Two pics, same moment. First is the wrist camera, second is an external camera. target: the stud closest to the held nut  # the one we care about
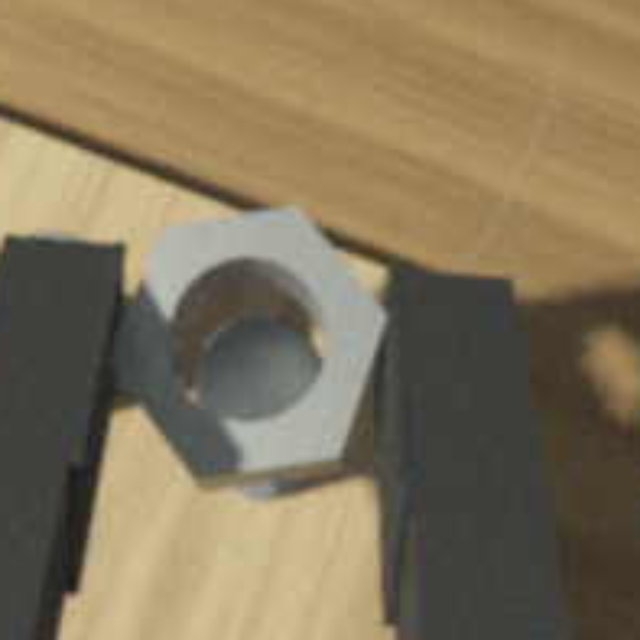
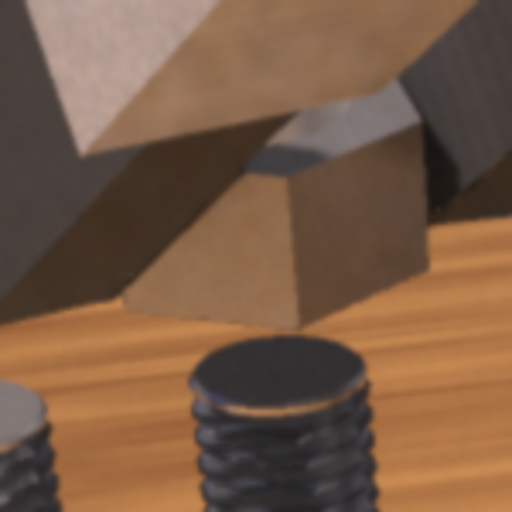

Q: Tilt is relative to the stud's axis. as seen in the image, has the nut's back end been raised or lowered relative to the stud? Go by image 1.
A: it's been lowered.
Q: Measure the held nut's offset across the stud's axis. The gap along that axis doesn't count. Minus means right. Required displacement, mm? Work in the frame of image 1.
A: -0.7 mm
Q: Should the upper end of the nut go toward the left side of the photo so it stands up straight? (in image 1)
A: No
